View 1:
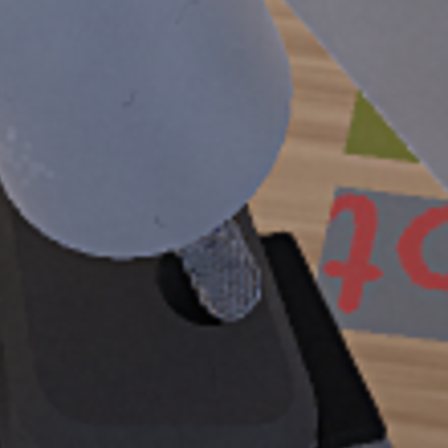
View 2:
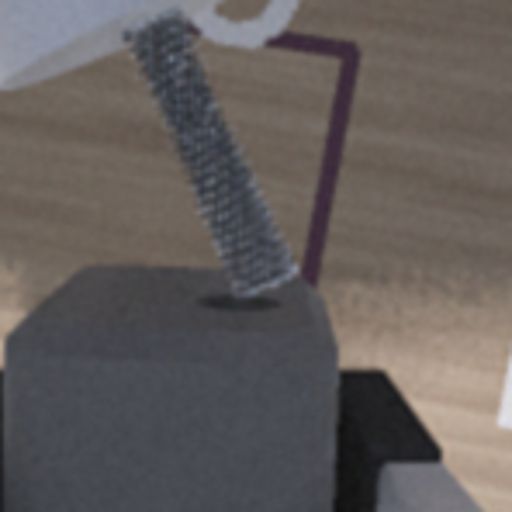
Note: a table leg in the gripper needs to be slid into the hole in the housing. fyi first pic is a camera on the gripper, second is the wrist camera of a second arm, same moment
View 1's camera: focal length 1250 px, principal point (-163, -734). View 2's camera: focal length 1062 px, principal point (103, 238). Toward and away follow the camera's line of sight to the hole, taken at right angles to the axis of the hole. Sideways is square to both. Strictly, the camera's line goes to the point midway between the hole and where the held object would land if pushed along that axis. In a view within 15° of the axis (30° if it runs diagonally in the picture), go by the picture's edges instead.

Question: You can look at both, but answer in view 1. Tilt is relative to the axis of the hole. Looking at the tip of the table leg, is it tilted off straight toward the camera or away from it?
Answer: Away
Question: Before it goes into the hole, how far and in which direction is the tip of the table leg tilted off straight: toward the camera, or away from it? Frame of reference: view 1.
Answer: 11° away from the camera
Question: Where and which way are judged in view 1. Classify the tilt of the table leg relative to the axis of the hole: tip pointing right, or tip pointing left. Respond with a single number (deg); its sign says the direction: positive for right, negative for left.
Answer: 23
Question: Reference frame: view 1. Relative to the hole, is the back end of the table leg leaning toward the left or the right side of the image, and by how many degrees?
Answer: Toward the left side, 23 degrees
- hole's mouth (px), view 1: (197, 285)
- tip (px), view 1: (230, 286)
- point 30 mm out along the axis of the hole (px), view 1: (221, 6)
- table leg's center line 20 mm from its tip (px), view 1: (150, 123)
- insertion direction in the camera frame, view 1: [-0.01, 0.98, 0.20]
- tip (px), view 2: (266, 283)
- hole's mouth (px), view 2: (238, 302)
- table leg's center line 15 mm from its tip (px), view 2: (193, 117)
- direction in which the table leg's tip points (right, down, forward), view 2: [0.41, 0.91, 0.08]
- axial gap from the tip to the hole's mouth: 2.1 mm
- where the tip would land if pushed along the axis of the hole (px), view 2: (265, 307)
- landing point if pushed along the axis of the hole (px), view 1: (228, 304)
